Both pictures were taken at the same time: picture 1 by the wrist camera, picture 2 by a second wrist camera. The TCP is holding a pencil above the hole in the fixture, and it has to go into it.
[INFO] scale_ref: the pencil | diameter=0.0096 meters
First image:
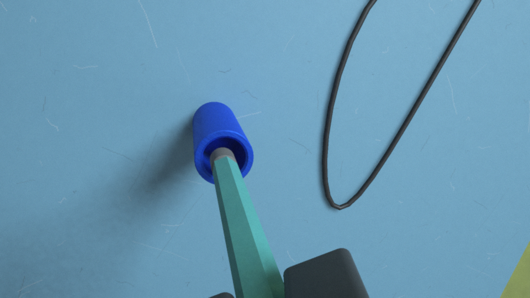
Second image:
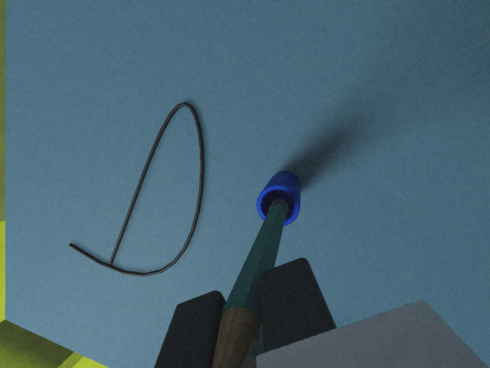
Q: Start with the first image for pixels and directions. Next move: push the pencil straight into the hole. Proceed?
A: Yes. It's lined up and straight, so slide it straight in.
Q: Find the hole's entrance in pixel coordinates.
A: x=224, y=159
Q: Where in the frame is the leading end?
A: x=221, y=158
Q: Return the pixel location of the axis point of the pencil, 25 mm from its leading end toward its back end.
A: x=229, y=185
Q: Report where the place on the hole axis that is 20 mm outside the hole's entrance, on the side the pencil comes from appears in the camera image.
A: x=230, y=179
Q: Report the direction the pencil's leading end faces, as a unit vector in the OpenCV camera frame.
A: [-0.22, -0.32, 0.92]
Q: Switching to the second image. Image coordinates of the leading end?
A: x=279, y=207
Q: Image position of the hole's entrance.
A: x=277, y=206
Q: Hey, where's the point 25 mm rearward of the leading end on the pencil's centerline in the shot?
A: x=274, y=223
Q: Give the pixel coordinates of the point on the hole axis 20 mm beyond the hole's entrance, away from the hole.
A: x=273, y=217
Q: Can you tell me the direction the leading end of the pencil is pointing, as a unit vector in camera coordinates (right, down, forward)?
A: [0.23, -0.19, 0.96]
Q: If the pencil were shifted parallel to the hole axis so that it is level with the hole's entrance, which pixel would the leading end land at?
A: x=279, y=207
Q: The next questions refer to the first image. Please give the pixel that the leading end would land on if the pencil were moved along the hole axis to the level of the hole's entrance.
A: x=221, y=158
